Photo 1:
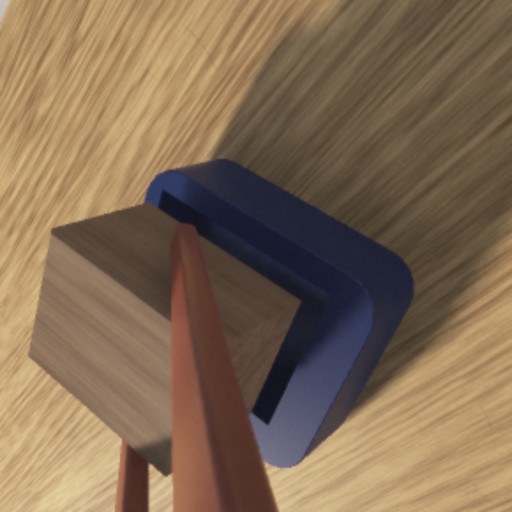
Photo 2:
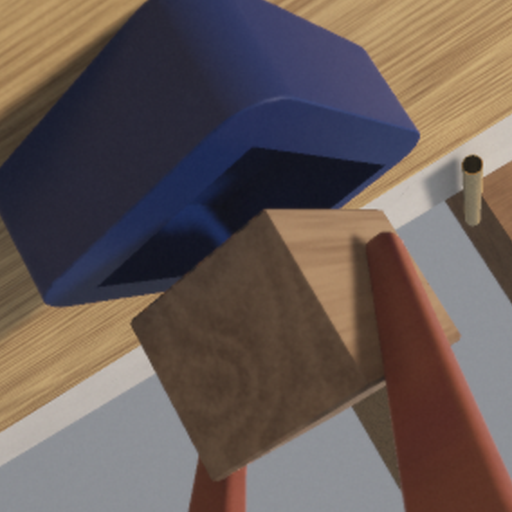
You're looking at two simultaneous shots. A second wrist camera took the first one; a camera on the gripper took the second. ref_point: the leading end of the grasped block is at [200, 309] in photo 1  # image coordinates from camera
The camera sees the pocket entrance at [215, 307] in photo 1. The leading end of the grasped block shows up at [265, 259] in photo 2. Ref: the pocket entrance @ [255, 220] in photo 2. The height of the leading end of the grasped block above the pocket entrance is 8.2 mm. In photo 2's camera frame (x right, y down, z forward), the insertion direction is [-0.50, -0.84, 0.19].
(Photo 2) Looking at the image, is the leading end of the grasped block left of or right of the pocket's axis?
Left

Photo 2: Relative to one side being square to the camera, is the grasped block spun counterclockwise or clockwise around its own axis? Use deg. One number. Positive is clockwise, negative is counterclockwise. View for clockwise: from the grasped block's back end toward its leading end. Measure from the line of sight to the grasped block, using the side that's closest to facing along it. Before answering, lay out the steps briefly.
Across its leading end, its midline runs from [209, 303] to [328, 209]
Square to the camera, that would run from [189, 302] to [340, 216]
So it's rolled about 30° counterclockwise
=> -30

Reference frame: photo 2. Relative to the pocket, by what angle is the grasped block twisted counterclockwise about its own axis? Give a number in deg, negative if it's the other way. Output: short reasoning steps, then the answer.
Across its leading end, its midline runs from [209, 303] to [328, 209]
Matched to the pocket, that would run from [209, 303] to [328, 209]
So it's rolled about 0°
=> 0

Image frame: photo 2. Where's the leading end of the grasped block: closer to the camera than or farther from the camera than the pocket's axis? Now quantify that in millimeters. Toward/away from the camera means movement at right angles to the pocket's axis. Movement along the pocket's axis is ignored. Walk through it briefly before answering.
Photo 2: leading end at [265, 259], pocket at [255, 220]
Photo 1: leading end at [200, 309], pocket at [215, 307]
Let g be the gap along the axis, d the offset away from photo 2's camera, and s the offset to the right in photo 2
s ≈ -2.2 mm
In photo 2 it looks 8.1 mm out along the axis: 0.95 g + 0.31 d = 8.1
In photo 1 it looks -1.4 mm across the axis (down is positive): -0.99 d + 0.11 s = -1.4
Solving: g = 8.1 mm, d = 1.2 mm
=> 1.2 mm farther

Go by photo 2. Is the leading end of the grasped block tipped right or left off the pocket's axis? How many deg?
0°

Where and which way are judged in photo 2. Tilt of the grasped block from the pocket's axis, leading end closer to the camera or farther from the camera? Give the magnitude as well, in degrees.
0°

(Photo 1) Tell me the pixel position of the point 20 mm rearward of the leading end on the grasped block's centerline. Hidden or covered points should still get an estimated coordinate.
[149, 333]

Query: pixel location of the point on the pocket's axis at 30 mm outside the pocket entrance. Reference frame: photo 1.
[142, 343]

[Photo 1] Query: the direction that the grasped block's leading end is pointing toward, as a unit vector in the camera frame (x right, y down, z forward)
[0.65, -0.29, 0.70]

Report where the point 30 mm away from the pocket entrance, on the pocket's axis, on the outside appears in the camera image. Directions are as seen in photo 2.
[326, 342]

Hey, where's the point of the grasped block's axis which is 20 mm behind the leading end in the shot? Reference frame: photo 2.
[313, 340]

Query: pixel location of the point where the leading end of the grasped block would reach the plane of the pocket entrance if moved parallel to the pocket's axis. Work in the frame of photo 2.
[247, 226]

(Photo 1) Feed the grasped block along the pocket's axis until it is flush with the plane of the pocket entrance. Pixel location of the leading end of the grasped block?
[218, 300]

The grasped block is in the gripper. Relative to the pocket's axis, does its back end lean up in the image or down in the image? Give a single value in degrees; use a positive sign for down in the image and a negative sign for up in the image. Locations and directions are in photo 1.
0
